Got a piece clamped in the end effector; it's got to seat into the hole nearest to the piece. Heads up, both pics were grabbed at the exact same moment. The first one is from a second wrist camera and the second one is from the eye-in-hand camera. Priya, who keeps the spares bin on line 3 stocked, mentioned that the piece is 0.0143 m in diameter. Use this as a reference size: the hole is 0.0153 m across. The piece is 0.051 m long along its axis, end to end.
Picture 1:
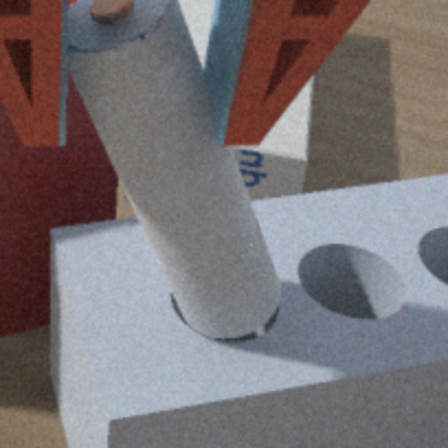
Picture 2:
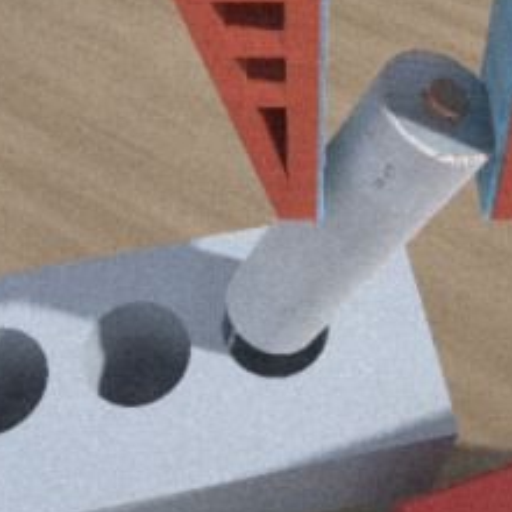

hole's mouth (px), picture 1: (224, 299)
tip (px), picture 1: (230, 296)
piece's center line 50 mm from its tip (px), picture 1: (113, 12)
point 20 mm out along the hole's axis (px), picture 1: (239, 190)
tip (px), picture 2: (273, 306)
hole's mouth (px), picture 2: (275, 325)
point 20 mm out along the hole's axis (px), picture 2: (271, 266)
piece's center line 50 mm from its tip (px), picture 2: (443, 102)
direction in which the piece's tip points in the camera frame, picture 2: [-0.37, 0.57, 0.74]
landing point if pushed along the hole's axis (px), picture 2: (273, 313)
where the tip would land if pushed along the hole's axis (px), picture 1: (228, 309)
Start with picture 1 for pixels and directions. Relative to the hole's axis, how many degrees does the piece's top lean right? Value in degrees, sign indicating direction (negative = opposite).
-20
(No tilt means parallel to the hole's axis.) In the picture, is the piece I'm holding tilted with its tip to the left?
No
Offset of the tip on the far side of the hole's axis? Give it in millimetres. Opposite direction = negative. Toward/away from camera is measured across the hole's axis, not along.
-2
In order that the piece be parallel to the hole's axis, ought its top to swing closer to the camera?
no
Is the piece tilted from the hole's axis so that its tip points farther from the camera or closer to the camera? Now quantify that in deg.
farther, 10 deg
